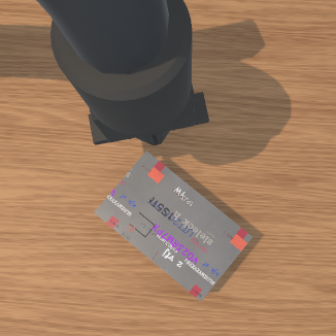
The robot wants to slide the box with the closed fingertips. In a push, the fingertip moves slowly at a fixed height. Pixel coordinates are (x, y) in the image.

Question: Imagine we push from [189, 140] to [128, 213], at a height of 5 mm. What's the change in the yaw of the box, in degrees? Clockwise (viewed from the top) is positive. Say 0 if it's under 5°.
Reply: -42
